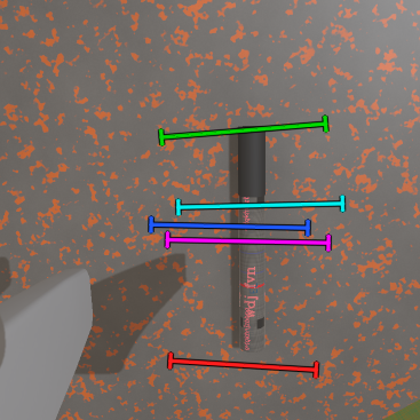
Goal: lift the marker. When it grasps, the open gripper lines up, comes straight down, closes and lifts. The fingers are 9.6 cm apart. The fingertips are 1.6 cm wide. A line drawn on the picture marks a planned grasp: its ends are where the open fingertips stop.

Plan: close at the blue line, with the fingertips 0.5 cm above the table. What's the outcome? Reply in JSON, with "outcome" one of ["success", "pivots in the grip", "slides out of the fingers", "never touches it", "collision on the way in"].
{"outcome": "success"}
